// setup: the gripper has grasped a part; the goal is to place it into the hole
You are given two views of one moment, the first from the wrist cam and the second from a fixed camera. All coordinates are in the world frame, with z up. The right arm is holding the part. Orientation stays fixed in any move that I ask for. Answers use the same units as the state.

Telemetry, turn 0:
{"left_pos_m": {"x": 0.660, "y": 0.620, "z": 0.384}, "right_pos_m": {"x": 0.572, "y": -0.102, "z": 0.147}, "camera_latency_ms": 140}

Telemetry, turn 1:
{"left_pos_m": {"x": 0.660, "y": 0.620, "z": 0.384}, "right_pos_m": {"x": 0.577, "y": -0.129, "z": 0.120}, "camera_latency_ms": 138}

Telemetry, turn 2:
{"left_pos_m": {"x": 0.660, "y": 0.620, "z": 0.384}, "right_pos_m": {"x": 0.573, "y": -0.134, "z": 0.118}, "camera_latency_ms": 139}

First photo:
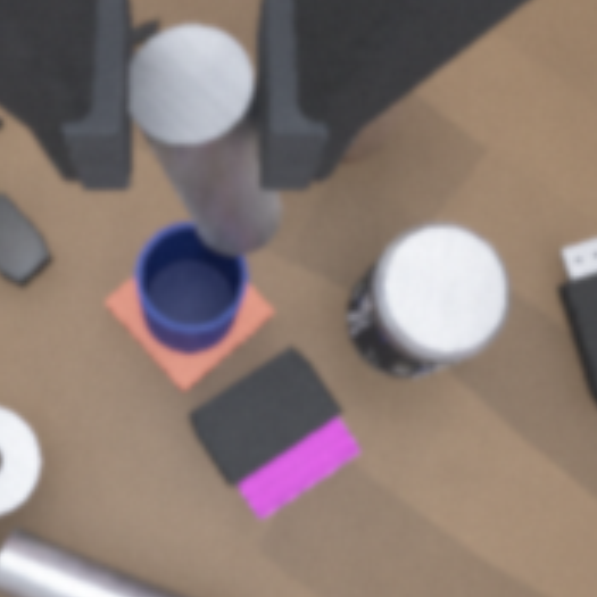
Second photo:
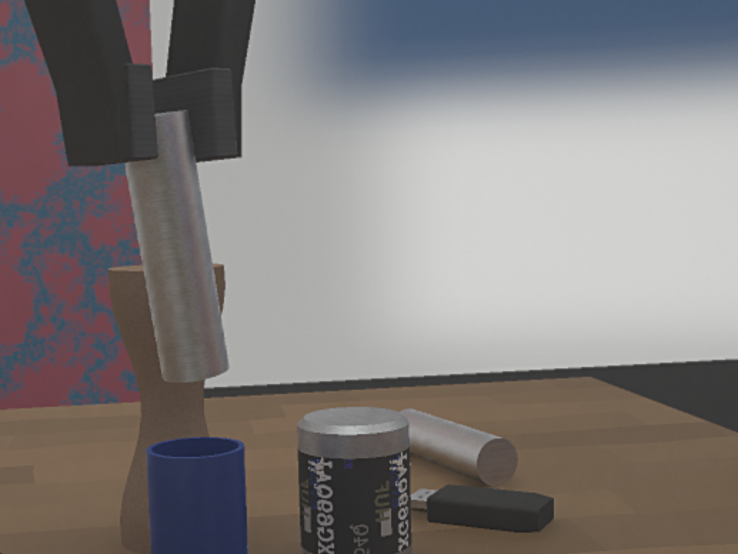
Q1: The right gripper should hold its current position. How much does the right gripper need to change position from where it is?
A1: {"x": 0.000, "y": 0.000, "z": 0.000}
